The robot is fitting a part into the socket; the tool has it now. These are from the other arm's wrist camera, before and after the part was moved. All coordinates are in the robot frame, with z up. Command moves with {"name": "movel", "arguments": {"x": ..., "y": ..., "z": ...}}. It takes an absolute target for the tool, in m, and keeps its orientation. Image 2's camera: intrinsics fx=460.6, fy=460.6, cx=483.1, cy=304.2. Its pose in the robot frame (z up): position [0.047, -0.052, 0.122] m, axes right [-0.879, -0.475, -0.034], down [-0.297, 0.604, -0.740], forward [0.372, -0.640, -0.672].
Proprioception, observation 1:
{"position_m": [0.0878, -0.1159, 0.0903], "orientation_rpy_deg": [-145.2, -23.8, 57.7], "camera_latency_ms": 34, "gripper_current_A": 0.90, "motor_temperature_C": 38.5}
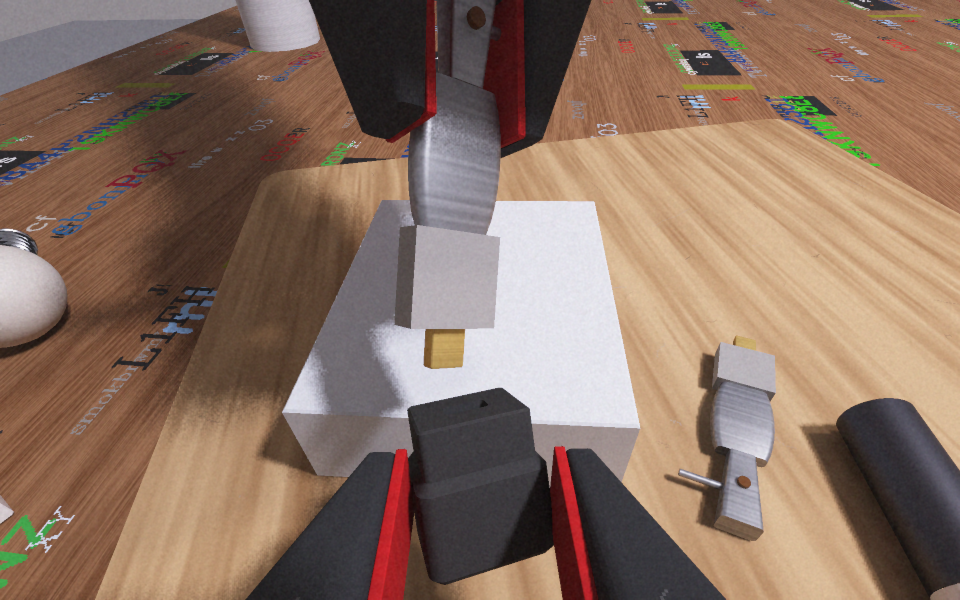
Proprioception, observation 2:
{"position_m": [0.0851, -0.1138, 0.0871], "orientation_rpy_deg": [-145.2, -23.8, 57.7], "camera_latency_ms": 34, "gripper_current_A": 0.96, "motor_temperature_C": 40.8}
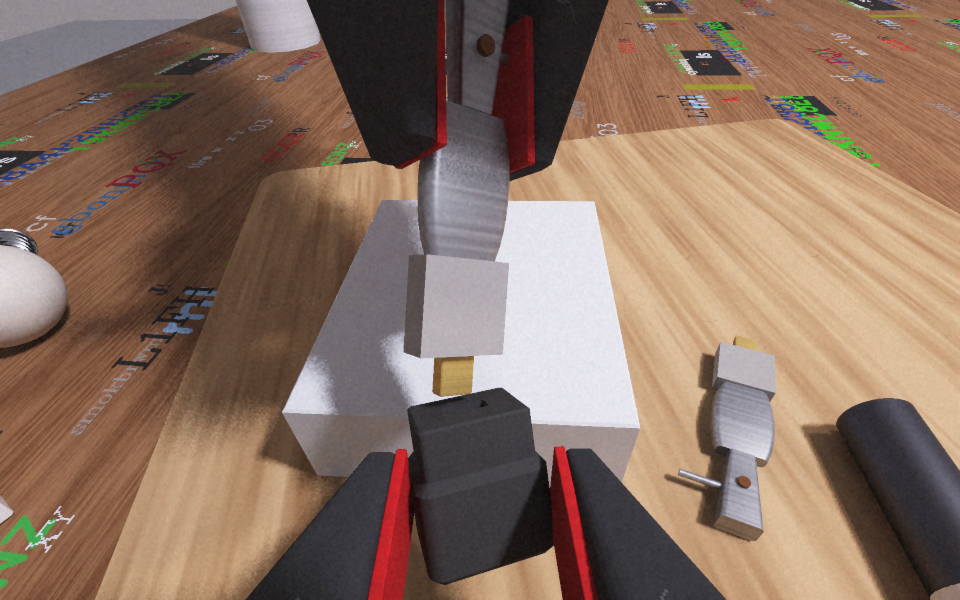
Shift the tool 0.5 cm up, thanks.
{"name": "movel", "arguments": {"x": 0.0851, "y": -0.1138, "z": 0.0921}}
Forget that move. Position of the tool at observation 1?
[0.0878, -0.1159, 0.0903]
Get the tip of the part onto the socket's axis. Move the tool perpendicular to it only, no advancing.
{"name": "movel", "arguments": {"x": 0.0825, "y": -0.1134, "z": 0.0886}}
